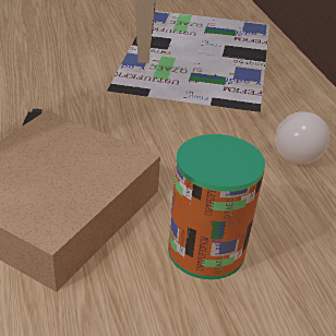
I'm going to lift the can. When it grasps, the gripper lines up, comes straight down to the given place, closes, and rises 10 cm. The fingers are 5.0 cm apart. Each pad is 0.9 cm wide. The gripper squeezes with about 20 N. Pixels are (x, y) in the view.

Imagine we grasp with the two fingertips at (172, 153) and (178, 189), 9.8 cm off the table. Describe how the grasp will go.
It slips out as the fingers close.
